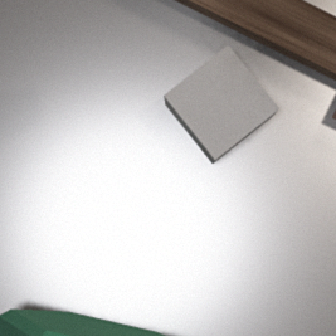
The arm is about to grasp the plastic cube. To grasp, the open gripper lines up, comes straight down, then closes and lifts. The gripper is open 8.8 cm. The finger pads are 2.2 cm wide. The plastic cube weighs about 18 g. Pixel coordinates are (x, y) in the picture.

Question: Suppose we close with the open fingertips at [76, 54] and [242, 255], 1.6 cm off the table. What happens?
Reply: The fingers miss it, and close on air.
